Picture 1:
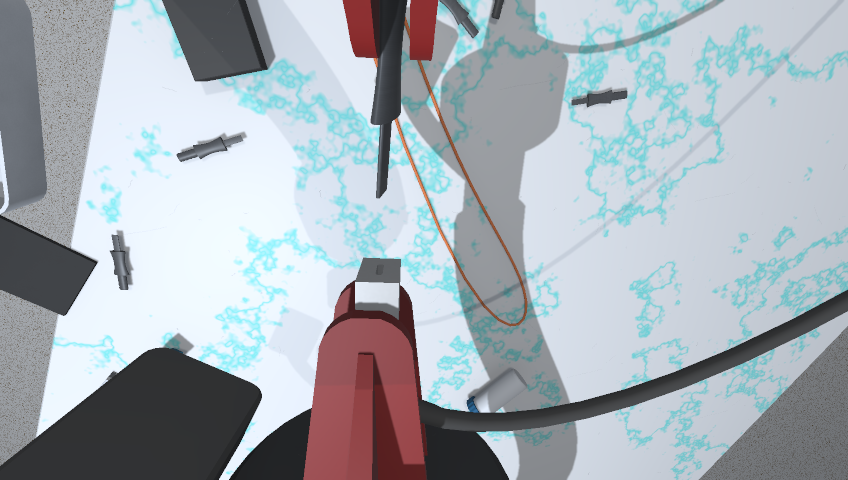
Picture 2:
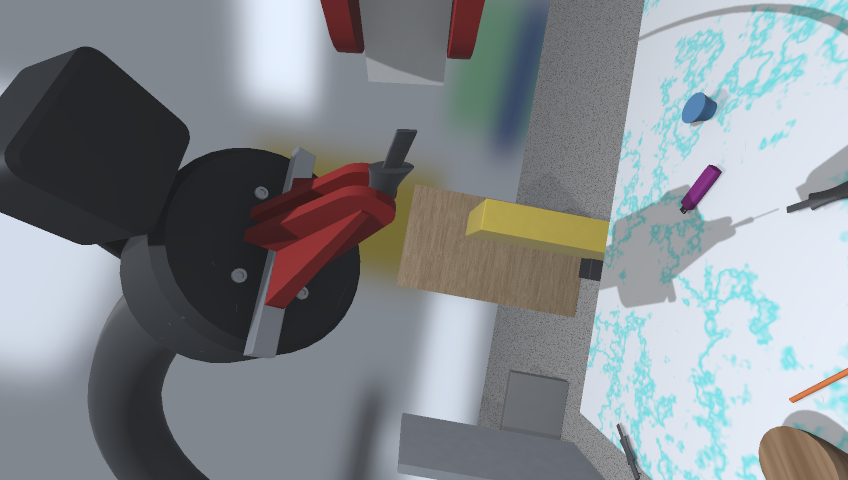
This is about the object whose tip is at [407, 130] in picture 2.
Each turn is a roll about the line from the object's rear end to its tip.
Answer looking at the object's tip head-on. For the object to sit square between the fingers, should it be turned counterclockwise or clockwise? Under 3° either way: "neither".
clockwise

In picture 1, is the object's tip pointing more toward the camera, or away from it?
away
